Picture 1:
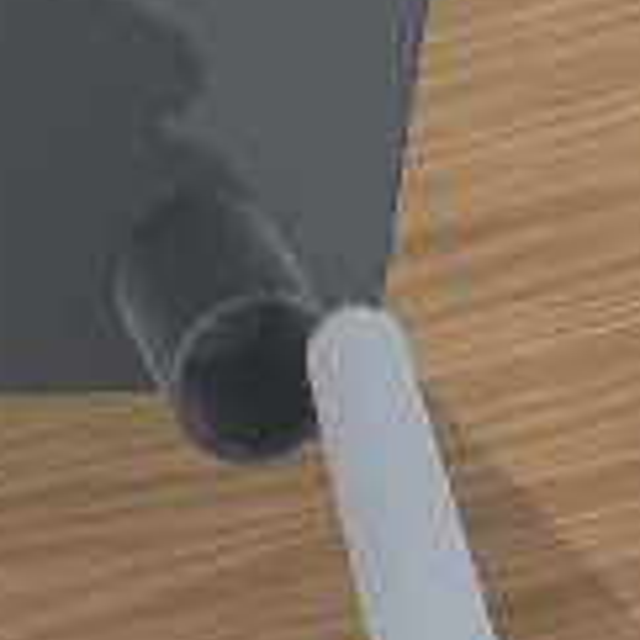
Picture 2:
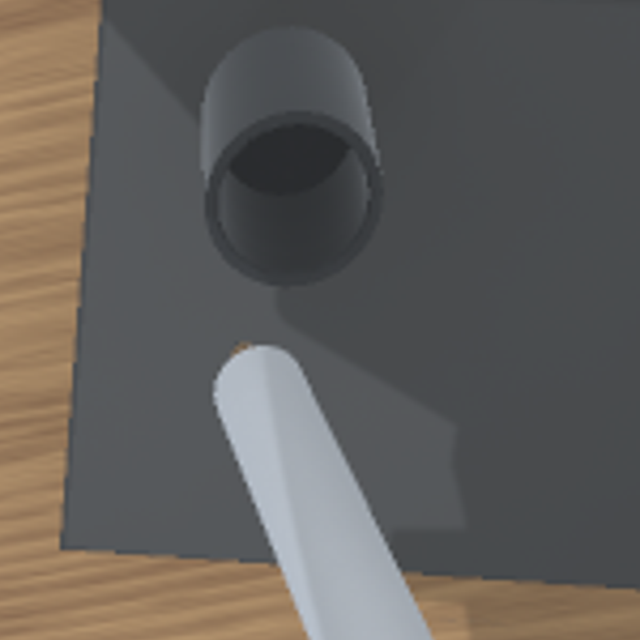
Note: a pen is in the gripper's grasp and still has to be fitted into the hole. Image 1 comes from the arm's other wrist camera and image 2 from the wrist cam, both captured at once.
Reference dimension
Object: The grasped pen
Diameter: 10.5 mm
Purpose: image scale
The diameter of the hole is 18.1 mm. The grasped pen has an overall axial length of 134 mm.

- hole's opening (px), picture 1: (258, 379)
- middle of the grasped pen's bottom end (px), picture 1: (341, 302)
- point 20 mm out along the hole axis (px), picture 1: (298, 450)
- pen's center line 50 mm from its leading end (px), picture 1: (396, 510)
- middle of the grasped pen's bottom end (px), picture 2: (239, 345)
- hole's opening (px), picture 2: (293, 201)
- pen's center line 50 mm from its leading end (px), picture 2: (318, 523)
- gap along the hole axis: 12 mm
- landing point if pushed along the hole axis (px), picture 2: (237, 307)
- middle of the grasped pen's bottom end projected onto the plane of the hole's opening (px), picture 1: (316, 264)
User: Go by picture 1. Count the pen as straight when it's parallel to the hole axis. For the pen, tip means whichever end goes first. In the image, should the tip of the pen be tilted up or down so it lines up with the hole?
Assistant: down
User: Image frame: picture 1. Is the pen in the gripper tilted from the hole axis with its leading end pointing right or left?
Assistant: right
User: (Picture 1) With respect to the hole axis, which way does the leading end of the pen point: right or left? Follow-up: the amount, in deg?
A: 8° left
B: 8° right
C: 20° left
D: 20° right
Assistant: B
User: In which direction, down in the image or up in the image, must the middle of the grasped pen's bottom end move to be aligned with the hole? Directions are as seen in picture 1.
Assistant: down
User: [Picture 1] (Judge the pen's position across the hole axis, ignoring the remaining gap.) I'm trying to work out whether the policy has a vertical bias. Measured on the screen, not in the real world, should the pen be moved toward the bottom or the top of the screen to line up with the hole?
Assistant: Bottom
